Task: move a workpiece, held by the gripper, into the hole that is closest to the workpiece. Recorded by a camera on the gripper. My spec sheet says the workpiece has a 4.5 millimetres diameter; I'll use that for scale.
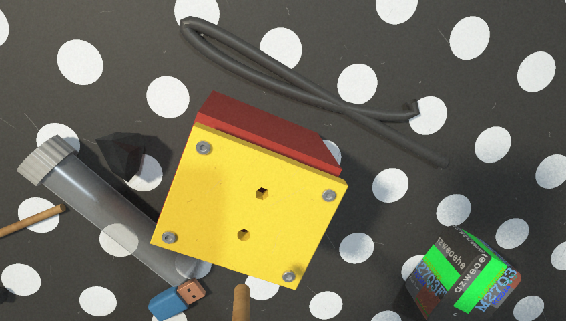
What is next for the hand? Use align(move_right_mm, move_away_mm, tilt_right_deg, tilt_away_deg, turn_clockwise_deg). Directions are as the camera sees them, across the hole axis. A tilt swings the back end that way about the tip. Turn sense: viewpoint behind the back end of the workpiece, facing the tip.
align(-0.1, -0.1, 0, 0, 0)
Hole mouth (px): (243, 235)
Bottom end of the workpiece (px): (242, 290)
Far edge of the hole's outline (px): (243, 241)
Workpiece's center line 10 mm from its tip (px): (241, 314)
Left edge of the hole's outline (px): (237, 235)
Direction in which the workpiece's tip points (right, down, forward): [-0.08, -0.31, 0.95]
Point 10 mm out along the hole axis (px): (243, 249)
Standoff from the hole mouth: 31.6 mm
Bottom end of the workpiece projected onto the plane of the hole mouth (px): (243, 235)
